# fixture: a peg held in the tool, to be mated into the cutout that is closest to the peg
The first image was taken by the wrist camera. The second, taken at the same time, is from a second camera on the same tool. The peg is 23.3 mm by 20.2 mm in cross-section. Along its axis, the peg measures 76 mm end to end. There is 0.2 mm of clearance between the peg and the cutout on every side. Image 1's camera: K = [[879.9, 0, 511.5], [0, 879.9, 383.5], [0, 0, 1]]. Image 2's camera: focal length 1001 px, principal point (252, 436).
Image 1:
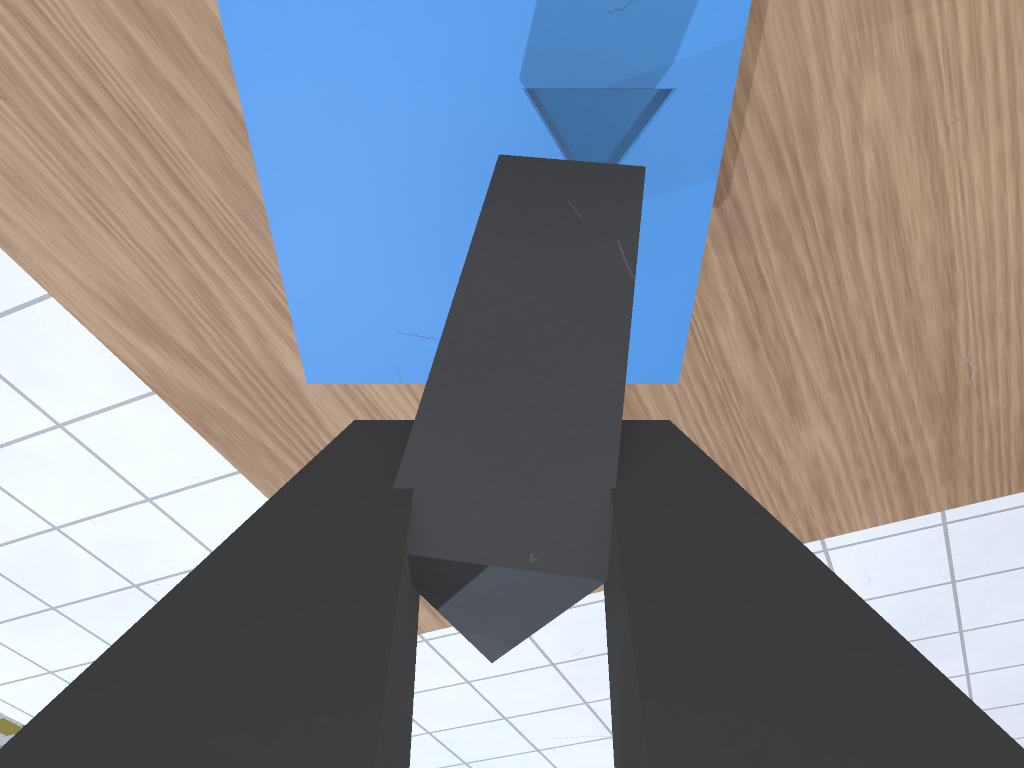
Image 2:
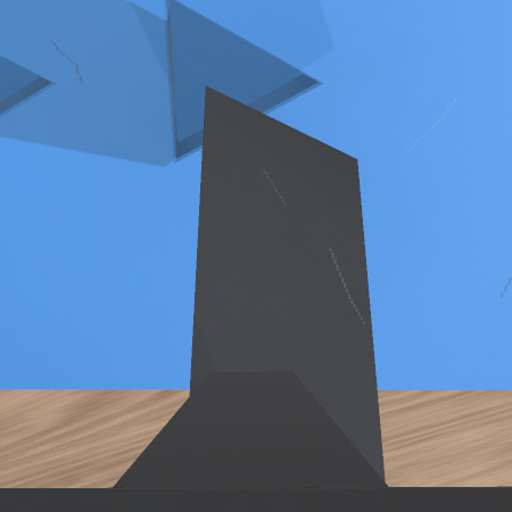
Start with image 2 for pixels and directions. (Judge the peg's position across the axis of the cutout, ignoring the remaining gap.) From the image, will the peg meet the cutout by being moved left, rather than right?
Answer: Yes
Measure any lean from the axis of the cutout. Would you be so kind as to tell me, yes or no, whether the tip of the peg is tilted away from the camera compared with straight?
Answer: No
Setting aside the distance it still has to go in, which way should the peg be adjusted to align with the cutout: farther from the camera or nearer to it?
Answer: Nearer
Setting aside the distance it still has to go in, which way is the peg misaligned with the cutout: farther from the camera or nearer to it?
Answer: Farther
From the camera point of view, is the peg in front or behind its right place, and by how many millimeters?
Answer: Behind, 4.6 mm
